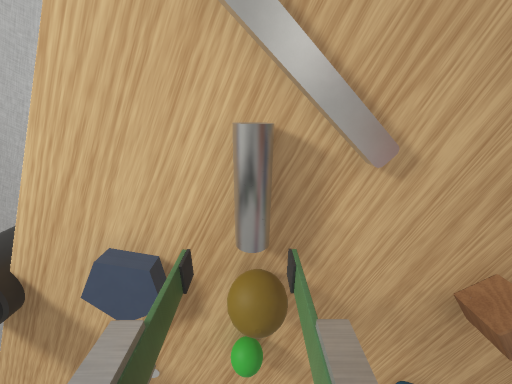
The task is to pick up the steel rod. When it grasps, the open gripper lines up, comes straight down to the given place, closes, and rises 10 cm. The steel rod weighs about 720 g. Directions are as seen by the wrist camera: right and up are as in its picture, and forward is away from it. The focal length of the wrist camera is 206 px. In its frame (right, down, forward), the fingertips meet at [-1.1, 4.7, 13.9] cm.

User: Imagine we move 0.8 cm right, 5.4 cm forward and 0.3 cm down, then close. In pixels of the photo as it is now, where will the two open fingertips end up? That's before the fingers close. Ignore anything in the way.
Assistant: [218, 245] and [287, 245]

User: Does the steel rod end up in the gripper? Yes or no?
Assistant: No
